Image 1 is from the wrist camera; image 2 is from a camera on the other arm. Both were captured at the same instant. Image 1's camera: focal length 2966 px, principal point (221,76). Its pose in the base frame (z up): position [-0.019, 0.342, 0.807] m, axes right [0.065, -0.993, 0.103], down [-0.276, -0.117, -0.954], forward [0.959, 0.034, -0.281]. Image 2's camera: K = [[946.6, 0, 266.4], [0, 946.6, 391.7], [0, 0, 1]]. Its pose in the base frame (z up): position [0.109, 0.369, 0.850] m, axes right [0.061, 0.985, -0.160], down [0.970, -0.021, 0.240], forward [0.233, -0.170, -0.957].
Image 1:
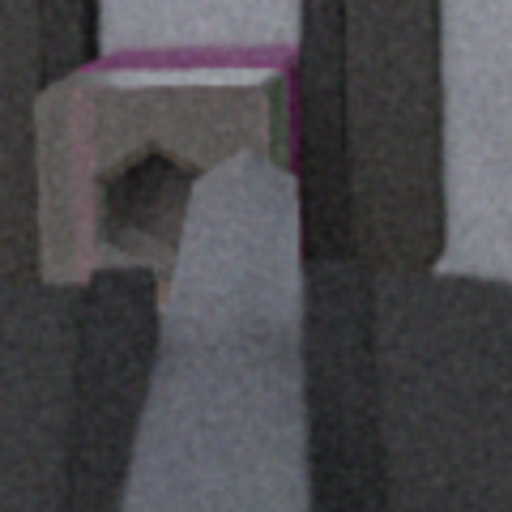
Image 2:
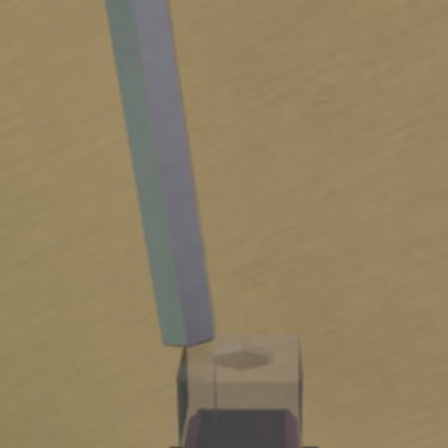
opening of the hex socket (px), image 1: (154,213)
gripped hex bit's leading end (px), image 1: (246,207)
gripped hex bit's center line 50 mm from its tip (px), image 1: (228,420)
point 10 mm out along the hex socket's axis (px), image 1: (122,244)
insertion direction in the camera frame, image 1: [0.13, -0.11, 0.99]
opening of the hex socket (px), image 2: (241,356)
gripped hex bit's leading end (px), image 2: (190,338)
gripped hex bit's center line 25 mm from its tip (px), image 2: (150,82)
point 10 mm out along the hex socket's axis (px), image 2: (240,261)
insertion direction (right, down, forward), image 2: [0.00, 0.92, 0.40]
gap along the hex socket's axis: 2 mm
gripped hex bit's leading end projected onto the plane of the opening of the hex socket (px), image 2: (190,358)
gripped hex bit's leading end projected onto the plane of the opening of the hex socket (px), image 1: (251,200)
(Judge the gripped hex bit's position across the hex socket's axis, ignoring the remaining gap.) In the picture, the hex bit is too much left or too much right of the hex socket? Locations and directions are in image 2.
Too much left
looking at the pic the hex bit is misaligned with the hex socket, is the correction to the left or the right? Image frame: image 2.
to the right
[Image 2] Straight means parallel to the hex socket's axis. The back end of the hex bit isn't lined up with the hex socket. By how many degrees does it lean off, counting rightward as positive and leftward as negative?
-6°
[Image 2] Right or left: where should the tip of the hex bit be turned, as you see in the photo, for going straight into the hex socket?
left
